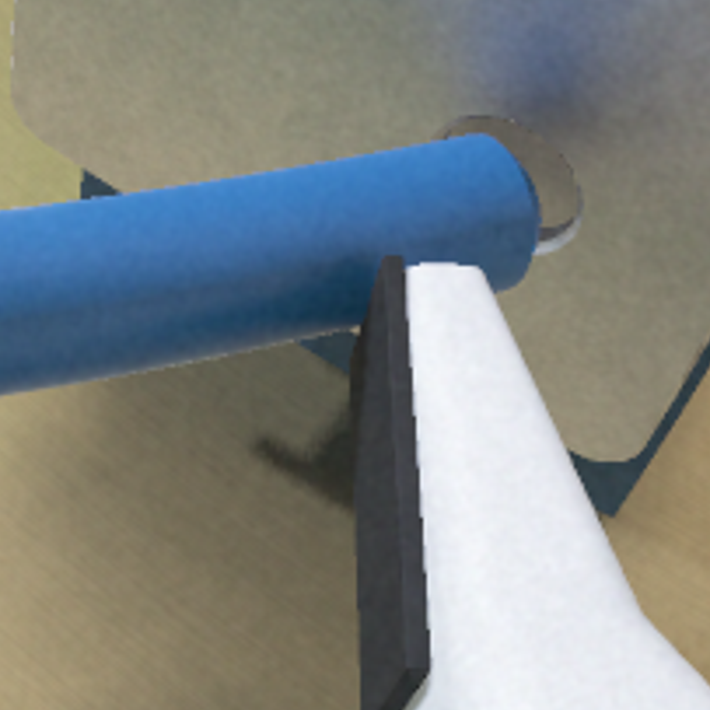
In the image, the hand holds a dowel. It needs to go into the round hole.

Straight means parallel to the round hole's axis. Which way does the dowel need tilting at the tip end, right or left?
Left

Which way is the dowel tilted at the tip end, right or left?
Right

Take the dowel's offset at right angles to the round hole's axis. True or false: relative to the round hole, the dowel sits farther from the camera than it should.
False

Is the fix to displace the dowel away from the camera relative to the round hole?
Yes

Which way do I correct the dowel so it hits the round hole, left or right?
left

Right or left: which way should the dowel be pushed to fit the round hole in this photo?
It should be pushed to the left.

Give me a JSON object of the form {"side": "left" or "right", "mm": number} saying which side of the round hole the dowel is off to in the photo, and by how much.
{"side": "right", "mm": 1}
